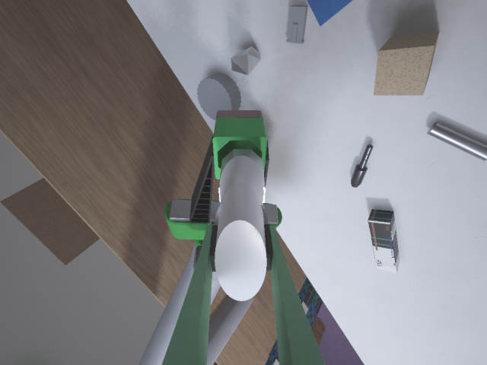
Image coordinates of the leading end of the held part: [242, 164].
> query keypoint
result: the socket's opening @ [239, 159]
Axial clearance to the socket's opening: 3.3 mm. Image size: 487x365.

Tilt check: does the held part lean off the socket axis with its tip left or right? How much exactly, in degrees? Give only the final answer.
1 deg right
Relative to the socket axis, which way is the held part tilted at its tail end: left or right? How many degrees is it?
1 deg left
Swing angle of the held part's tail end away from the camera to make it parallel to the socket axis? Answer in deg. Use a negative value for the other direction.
0
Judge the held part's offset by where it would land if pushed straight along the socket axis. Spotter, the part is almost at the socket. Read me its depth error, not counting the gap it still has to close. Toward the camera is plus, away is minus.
-1.8 mm
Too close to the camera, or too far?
Too far.
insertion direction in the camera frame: [0.00, -0.64, 0.77]
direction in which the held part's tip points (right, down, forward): [0.02, -0.64, 0.77]
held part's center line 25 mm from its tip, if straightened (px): [243, 191]
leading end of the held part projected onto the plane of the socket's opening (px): [242, 161]
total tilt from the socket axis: 2 deg
